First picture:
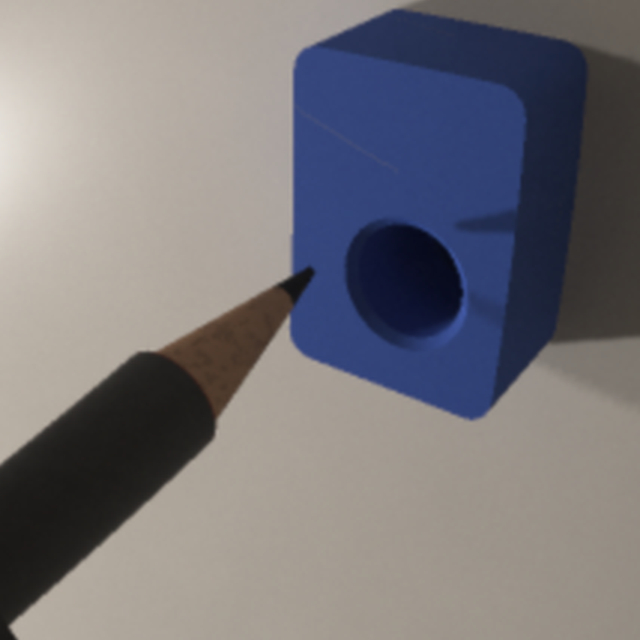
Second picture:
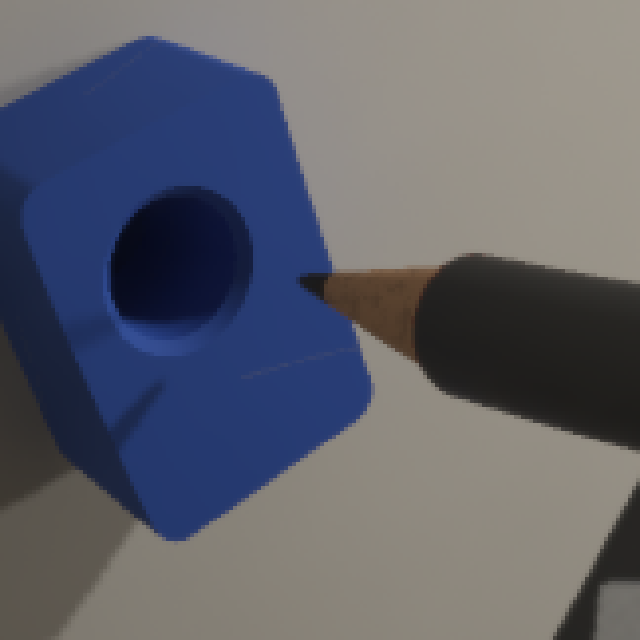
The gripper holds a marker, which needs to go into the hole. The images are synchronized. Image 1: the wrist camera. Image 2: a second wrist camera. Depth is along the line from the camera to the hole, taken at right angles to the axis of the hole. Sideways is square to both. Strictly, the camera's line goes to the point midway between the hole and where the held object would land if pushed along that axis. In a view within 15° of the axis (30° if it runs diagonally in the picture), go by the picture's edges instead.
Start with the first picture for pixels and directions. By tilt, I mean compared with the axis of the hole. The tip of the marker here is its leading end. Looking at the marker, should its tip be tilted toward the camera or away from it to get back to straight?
away
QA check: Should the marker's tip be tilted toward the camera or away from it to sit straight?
The tip should be tilted 7° away from the camera.
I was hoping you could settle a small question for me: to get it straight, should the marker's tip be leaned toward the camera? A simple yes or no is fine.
No
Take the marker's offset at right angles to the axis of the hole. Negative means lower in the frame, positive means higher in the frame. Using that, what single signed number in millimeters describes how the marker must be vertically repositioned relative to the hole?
-10 mm
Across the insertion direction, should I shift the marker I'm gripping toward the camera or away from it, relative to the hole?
I should shift it toward the camera.
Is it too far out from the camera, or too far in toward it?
Too far out from the camera, 4 mm.
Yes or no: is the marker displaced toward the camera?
No
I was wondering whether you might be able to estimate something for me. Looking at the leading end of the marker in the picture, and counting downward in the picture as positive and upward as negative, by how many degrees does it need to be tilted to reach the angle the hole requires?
+6°
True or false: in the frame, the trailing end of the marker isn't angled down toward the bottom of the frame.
False
